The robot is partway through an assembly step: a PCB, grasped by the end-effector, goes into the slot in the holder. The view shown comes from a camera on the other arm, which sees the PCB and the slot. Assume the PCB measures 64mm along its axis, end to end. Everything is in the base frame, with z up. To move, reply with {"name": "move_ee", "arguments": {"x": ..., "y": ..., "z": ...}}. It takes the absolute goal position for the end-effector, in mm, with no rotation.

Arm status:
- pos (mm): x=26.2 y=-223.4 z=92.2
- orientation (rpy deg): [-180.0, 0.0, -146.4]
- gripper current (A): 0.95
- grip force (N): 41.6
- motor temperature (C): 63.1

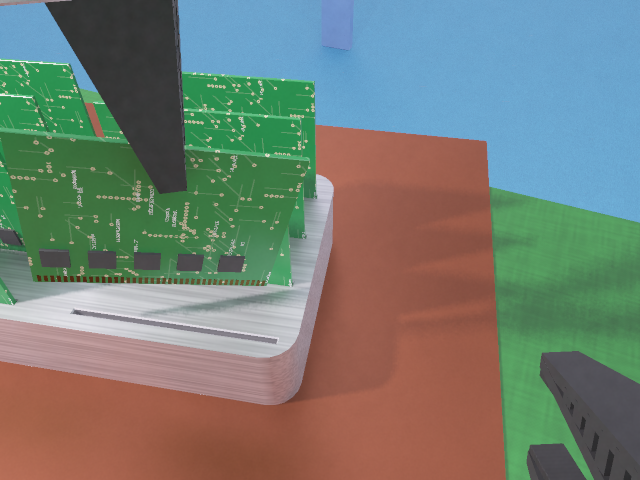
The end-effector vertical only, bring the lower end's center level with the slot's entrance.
{"name": "move_ee", "arguments": {"x": 26.2, "y": -223.4, "z": 75.5}}
